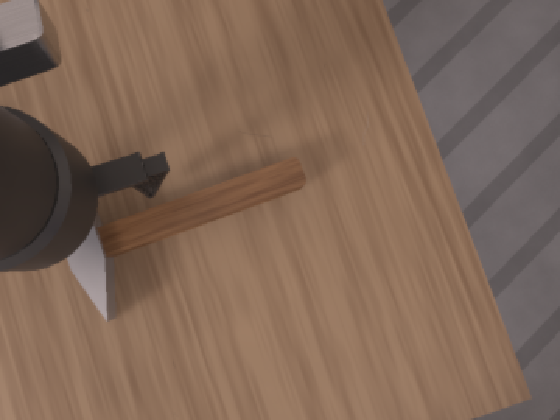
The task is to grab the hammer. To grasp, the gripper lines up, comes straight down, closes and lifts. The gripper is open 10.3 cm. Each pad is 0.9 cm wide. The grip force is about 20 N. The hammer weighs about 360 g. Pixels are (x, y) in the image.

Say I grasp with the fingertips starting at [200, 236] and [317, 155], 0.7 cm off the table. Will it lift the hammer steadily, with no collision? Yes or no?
No
